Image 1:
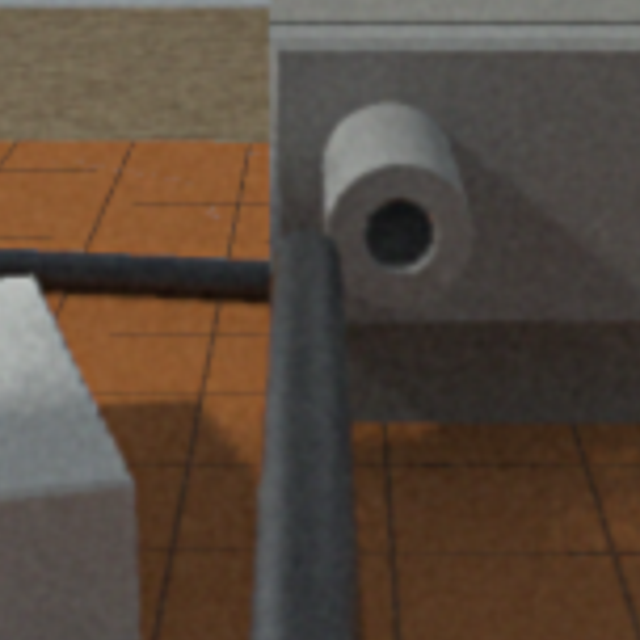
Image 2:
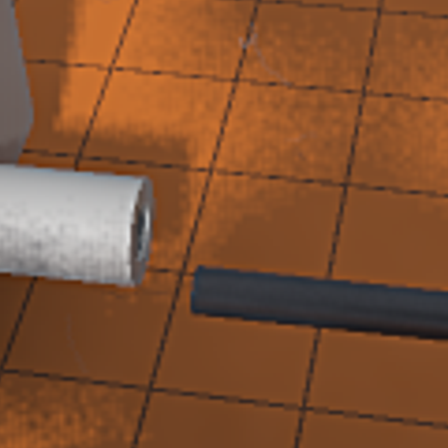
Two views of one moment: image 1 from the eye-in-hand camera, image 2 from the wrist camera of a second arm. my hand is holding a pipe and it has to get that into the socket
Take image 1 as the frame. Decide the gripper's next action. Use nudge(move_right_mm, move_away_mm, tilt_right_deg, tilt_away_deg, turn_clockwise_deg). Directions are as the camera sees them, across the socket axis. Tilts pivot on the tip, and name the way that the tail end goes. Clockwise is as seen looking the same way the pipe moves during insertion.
nudge(8.4, 0.8, 0, 0, 0)
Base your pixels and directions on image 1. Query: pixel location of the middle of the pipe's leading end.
(307, 262)
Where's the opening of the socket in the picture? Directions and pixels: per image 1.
(399, 236)
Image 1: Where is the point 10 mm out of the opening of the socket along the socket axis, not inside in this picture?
(404, 268)
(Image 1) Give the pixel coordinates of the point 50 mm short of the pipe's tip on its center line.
(307, 496)
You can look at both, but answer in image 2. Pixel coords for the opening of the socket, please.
(142, 232)
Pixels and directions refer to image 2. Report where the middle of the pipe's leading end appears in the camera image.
(195, 290)
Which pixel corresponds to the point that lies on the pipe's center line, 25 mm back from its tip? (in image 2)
(403, 311)
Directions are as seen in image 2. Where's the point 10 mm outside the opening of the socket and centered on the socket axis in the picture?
(221, 239)
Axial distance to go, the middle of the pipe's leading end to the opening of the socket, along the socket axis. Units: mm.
8.4 mm
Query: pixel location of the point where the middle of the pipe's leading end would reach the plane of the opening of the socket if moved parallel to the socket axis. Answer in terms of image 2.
(127, 283)
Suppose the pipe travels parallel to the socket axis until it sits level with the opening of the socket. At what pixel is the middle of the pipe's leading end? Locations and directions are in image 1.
(307, 235)
